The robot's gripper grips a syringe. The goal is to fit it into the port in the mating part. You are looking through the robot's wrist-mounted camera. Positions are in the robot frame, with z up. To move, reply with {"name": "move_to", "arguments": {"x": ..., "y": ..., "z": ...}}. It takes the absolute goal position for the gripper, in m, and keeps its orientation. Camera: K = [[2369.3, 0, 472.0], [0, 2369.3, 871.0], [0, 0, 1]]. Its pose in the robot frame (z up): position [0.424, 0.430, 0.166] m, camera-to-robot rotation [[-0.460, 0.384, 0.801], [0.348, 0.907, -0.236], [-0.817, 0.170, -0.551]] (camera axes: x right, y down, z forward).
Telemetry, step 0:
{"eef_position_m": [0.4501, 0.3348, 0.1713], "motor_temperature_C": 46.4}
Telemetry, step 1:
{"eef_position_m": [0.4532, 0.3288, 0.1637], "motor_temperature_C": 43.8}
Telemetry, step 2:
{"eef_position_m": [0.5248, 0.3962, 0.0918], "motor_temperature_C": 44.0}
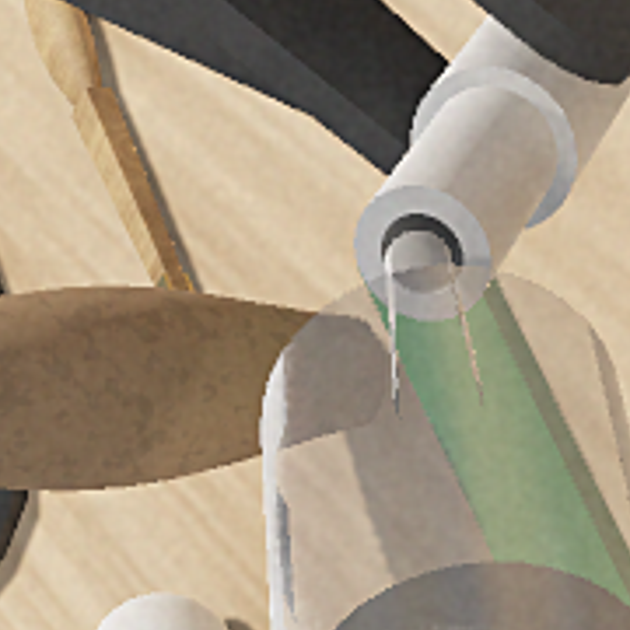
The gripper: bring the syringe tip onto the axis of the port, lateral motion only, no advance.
{"name": "move_to", "arguments": {"x": 0.5248, "y": 0.3962, "z": 0.0918}}
